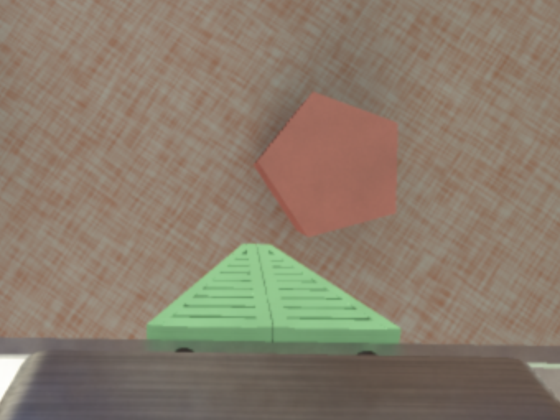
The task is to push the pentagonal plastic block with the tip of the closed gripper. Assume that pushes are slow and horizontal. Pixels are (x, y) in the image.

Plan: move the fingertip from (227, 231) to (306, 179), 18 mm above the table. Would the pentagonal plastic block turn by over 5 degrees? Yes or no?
No

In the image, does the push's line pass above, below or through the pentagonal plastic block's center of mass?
Through it

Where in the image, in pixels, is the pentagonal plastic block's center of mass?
(326, 166)
